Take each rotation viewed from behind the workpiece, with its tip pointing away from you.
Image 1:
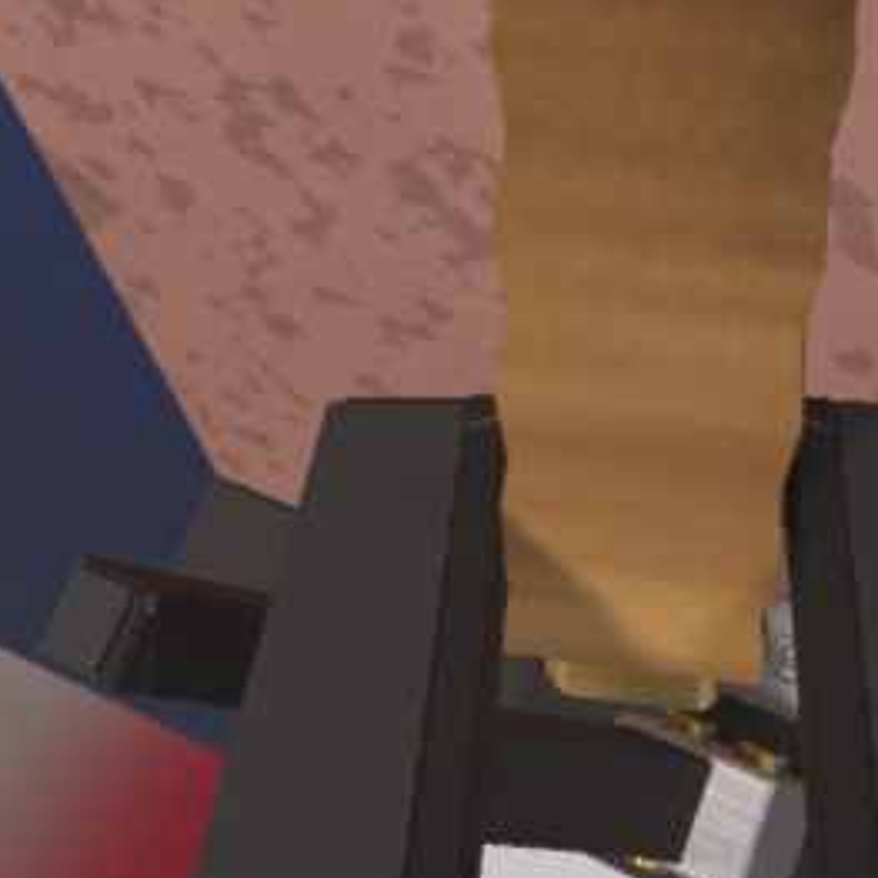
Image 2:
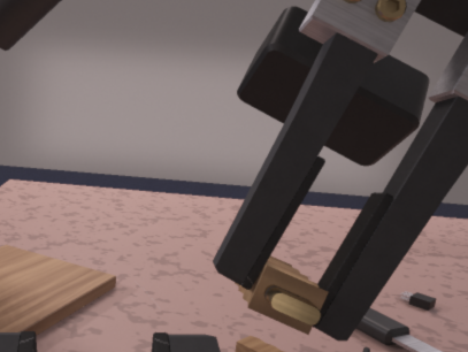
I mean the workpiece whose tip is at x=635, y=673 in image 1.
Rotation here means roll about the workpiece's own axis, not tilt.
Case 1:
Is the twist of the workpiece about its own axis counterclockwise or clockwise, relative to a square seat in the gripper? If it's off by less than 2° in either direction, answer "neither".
clockwise
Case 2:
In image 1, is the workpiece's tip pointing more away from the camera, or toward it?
away
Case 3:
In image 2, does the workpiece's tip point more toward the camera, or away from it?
toward
